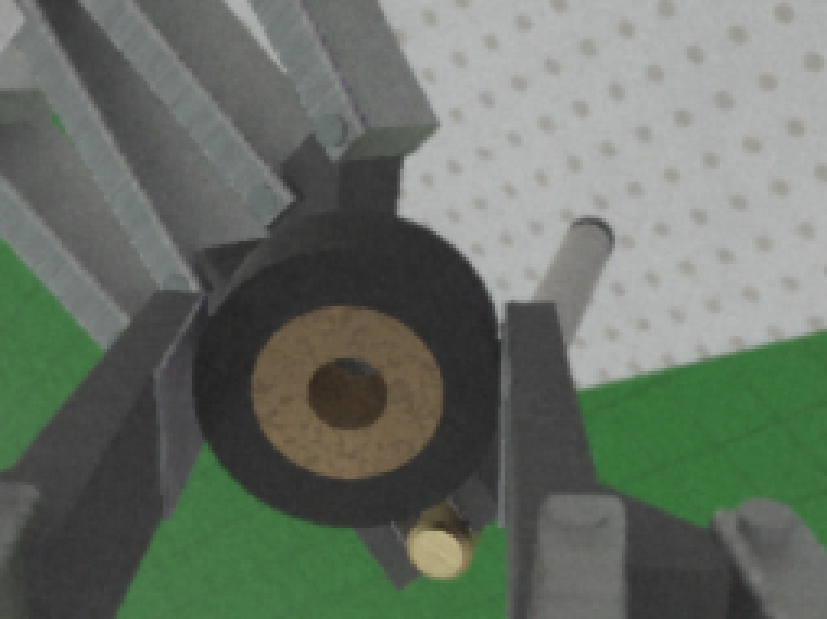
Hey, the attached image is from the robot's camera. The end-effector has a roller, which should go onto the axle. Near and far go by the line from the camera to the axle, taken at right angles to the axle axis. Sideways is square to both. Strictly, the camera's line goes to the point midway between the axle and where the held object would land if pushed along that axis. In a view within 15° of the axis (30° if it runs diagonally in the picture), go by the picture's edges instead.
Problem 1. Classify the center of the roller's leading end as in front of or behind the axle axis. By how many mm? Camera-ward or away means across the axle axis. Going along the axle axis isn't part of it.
24 mm in front

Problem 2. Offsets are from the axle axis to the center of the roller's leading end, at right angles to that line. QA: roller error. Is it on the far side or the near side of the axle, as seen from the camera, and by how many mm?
Near side, 24 mm

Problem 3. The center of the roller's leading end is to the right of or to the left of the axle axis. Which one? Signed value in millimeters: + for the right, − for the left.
-23

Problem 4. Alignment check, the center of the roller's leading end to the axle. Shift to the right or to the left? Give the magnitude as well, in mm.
23 mm right

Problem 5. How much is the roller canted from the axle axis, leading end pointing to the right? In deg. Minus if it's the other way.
-11

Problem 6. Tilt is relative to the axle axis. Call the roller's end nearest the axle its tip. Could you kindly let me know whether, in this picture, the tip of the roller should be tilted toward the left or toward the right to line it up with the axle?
The tip should be tilted toward the right.
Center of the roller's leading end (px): [360, 341]
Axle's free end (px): [436, 553]
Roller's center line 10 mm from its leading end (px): [352, 374]
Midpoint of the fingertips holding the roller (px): [356, 361]
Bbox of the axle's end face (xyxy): [411, 530, 462, 576]
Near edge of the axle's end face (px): [449, 534]
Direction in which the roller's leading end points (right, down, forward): [-0.03, -0.35, 0.94]
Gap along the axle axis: 4 mm
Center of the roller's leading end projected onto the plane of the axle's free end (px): [370, 330]
